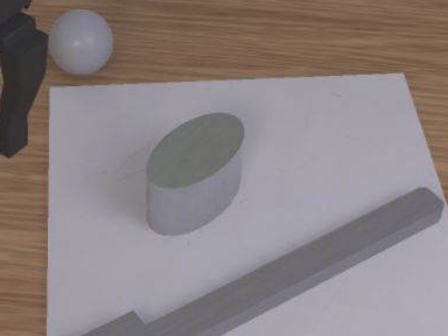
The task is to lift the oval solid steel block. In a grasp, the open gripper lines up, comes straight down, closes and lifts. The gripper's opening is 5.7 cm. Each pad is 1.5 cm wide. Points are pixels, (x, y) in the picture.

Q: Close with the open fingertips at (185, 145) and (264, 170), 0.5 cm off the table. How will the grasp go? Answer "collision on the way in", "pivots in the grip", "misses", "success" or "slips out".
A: slips out
